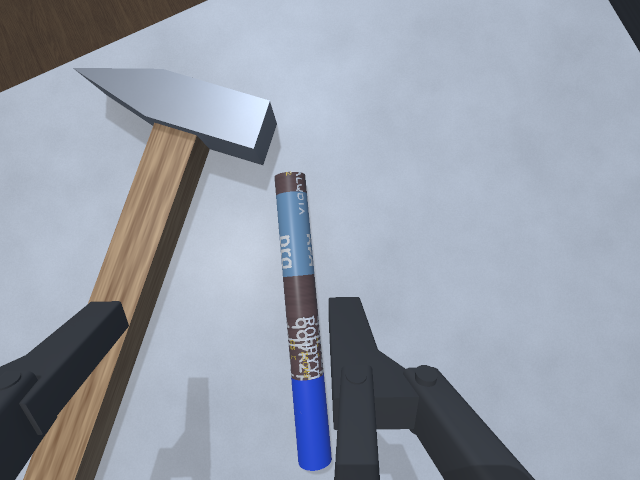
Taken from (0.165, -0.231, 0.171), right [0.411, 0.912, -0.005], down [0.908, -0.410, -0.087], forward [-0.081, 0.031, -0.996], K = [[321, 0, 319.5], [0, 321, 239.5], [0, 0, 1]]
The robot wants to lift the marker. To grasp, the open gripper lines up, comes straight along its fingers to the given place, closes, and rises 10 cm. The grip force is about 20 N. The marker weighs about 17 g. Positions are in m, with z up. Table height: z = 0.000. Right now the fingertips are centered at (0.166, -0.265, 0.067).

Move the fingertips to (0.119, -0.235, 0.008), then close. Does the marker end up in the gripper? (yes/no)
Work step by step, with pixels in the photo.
Open fingertips: (215, 191) and (340, 189)
Their height above the table: 0.008 m
Way in: clear.
The fingers overlap it by 0.012 m from their tips.
Width at the pads: 0.016 m
Once gripped, the pads press on it about 10° from head-on.
Weight: about 17 g
Center of mass: (302, 313)
The pads can hold that.
Answer: yes

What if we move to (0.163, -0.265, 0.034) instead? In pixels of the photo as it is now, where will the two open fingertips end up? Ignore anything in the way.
(171, 297) and (324, 294)

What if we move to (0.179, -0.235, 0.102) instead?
(180, 339) and (490, 333)

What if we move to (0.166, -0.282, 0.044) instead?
(119, 326) and (286, 323)

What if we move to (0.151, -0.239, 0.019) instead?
(226, 248) and (363, 245)
